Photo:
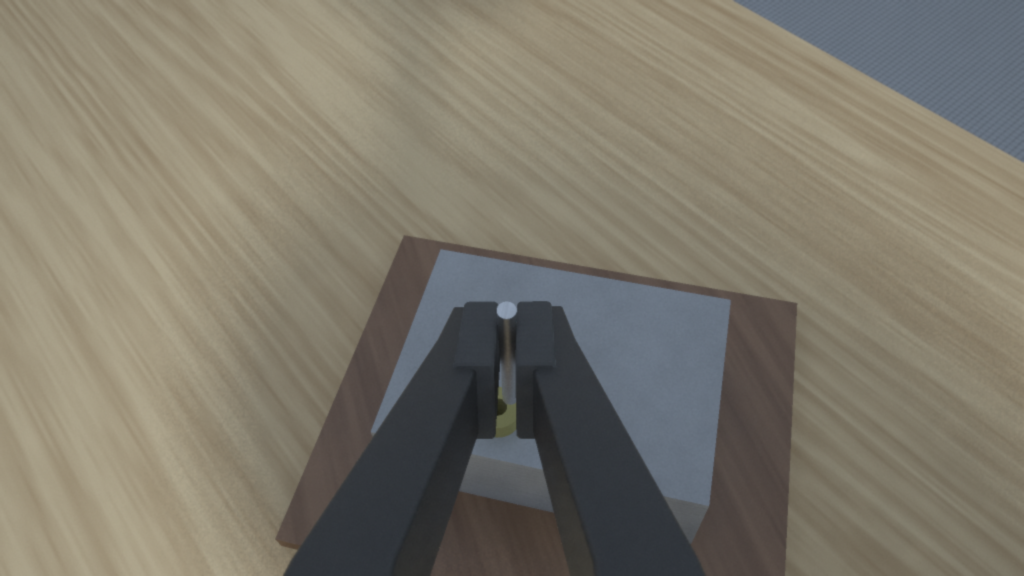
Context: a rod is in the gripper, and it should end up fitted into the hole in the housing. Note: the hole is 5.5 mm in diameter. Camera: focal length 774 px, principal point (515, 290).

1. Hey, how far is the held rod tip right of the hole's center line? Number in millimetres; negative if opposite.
3.8

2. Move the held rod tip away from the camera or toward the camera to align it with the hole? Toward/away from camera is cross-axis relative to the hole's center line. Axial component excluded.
Away

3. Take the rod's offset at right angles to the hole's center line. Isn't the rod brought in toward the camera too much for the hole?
Yes

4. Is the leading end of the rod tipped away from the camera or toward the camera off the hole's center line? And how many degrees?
5° away

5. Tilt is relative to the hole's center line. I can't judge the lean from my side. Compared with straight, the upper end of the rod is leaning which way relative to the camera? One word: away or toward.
toward

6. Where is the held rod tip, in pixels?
(510, 397)

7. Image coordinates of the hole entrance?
(497, 407)

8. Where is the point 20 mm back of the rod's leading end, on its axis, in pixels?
(508, 365)

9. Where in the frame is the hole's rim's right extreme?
(507, 406)

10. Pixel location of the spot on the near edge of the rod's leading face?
(511, 404)

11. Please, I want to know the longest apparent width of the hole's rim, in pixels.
19

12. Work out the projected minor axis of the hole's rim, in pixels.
17

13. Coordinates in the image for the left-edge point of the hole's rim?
(487, 408)

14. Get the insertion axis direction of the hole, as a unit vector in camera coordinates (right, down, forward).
[0.03, 0.58, 0.81]

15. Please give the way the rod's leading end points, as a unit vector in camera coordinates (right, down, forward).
[0.01, 0.51, 0.86]

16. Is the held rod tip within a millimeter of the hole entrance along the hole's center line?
No

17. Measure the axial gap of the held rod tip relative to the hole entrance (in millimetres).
10.6

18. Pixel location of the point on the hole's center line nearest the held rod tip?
(495, 389)

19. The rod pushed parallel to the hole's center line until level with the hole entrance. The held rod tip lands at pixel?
(511, 414)
